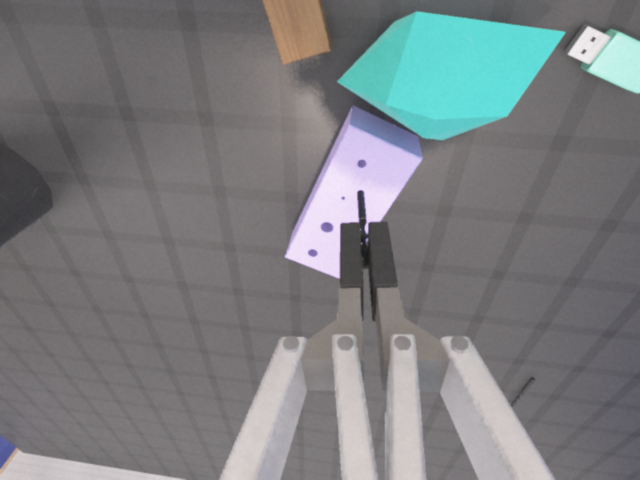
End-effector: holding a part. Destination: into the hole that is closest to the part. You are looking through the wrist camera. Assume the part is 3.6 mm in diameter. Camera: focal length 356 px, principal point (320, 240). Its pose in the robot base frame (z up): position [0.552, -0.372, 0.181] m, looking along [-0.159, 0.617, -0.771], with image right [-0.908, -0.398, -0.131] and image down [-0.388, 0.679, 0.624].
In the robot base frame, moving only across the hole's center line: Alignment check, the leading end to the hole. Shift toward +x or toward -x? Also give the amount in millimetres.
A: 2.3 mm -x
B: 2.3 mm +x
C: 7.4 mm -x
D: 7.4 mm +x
B

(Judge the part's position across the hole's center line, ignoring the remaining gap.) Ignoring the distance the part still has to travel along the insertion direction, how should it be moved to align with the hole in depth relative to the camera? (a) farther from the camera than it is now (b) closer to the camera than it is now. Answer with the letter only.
b

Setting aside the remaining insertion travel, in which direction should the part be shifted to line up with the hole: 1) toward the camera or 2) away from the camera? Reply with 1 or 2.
1

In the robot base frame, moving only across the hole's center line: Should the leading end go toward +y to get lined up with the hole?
no

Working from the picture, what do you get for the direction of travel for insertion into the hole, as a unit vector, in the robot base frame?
[0.00, 0.00, -1.00]

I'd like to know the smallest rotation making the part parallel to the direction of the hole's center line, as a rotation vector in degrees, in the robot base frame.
[-1, 5, 0]

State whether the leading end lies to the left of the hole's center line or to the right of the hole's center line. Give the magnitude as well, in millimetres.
0.5 mm right

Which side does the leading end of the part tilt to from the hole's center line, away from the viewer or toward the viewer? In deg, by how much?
1 degree toward

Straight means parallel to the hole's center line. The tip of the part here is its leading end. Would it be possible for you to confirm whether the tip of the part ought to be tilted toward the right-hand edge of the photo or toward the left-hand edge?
It ought to be tilted toward the right-hand edge.

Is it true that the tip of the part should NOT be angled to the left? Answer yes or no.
yes
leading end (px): (360, 192)
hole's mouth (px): (361, 164)
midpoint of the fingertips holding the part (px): (363, 240)
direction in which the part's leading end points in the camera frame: [0.05, -0.64, 0.77]
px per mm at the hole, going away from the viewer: 1.7
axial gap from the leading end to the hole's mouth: 21.2 mm
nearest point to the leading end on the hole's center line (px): (360, 184)
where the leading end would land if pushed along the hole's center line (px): (362, 171)
